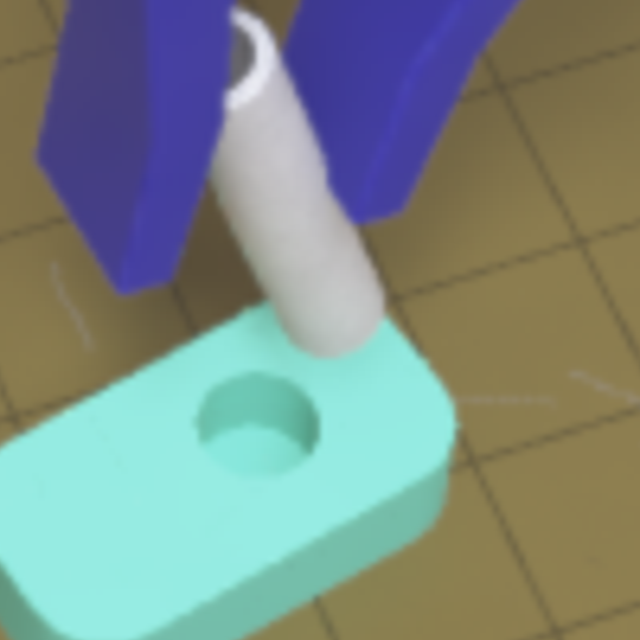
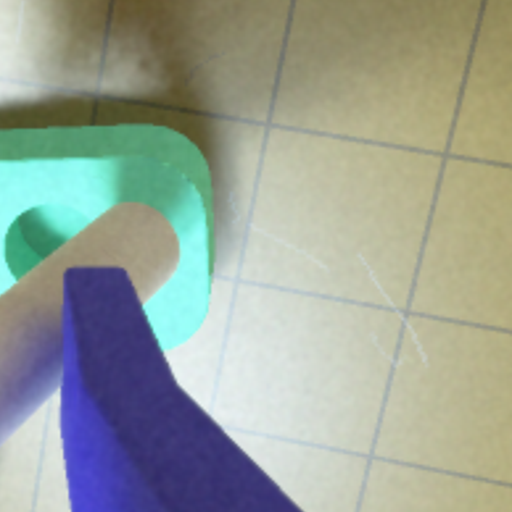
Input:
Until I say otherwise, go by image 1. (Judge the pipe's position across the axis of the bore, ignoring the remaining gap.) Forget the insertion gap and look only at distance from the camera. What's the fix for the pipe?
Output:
Move it toward the camera.
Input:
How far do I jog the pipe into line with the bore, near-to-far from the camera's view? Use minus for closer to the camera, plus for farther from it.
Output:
-11.1 mm
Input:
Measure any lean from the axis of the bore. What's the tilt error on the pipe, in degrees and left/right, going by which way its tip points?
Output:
14° right
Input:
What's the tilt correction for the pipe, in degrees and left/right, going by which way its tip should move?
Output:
14° left
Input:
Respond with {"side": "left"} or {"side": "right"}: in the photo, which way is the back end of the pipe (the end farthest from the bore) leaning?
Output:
{"side": "left"}
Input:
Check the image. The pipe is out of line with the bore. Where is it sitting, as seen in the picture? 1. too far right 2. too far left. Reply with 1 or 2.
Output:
1
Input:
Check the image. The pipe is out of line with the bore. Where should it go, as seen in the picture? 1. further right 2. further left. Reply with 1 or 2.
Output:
2
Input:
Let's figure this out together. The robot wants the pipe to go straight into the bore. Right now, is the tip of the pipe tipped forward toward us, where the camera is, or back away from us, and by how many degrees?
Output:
Back away from us, 9 degrees.
